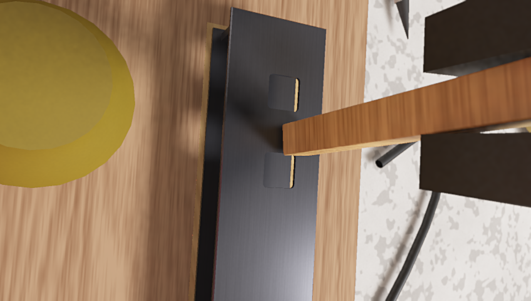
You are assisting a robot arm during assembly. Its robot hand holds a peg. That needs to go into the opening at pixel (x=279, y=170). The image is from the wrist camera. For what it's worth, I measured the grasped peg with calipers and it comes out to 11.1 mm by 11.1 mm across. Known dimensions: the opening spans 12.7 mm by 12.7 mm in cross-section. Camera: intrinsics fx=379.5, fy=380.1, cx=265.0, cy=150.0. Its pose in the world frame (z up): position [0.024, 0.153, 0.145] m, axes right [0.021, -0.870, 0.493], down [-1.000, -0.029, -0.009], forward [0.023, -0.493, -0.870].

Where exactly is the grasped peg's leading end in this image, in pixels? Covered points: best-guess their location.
(295, 140)

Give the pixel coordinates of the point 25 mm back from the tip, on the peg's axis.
(341, 131)

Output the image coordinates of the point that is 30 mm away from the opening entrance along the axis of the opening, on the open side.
(324, 173)

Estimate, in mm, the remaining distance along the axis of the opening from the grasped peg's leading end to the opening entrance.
1.1 mm

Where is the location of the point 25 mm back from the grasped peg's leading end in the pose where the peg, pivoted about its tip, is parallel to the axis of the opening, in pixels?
(333, 137)

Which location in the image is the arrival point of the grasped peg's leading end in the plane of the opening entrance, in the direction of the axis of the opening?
(293, 140)

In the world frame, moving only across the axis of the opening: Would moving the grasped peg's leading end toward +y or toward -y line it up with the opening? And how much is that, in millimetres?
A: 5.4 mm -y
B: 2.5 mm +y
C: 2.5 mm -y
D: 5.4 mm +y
D

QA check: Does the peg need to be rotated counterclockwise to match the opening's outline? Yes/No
No

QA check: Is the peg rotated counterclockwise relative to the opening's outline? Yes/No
Yes

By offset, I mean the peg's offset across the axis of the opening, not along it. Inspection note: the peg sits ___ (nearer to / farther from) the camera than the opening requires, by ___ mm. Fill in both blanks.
Farther from, 5.8 mm

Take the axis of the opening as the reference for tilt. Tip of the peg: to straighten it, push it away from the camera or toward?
Away

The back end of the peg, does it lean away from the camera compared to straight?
Yes

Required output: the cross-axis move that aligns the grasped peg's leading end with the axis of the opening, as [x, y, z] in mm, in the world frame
[-11.1, 5.4, -0.5]

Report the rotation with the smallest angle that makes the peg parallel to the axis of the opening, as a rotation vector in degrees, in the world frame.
[-7, -4, 0]

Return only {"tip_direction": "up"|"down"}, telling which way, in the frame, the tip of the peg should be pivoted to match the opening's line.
{"tip_direction": "up"}

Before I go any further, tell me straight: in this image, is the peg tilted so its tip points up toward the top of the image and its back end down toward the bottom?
No

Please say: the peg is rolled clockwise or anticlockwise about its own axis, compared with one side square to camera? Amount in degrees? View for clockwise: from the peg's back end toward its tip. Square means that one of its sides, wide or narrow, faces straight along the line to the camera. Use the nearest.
11° clockwise
